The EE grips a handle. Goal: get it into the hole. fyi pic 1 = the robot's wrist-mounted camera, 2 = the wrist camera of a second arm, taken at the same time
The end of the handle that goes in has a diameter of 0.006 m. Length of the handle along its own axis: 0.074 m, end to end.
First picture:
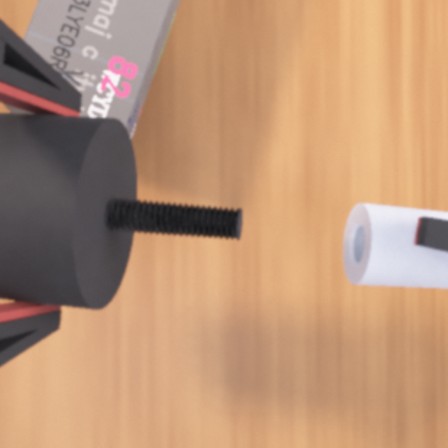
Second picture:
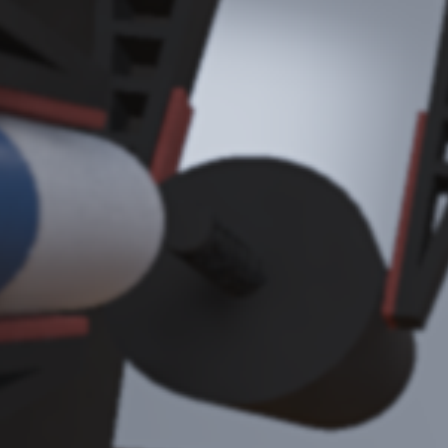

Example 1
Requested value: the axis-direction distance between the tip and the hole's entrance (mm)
22.1 mm
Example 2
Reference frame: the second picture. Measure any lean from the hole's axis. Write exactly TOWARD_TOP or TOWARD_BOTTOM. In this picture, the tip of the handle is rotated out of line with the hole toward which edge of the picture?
TOWARD_TOP
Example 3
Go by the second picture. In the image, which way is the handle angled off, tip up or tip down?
Tip up
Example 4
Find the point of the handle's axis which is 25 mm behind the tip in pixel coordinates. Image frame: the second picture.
[251, 282]
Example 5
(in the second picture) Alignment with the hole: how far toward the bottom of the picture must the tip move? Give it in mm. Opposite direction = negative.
0.4
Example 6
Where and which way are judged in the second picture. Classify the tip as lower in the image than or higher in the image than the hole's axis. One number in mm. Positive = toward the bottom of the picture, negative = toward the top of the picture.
-0.4
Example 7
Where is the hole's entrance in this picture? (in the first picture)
[356, 243]
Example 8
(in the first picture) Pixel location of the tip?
[241, 224]
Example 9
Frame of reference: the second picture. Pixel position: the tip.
[184, 226]
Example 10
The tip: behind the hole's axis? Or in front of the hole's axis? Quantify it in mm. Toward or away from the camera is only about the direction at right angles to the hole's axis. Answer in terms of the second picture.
In front, 1.9 mm
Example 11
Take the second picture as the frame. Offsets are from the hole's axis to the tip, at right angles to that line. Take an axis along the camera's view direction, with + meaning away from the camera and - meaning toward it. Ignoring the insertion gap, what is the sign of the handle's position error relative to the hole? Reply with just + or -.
-
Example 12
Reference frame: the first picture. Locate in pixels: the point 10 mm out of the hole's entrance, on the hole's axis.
[306, 239]
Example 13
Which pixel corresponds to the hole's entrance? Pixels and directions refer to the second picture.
[67, 221]
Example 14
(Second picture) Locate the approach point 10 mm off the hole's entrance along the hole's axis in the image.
[116, 224]
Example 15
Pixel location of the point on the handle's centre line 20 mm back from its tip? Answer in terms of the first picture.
[118, 214]
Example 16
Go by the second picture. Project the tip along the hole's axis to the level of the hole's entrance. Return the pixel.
[90, 218]
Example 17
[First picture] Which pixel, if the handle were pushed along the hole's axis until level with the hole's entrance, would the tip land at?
[358, 234]
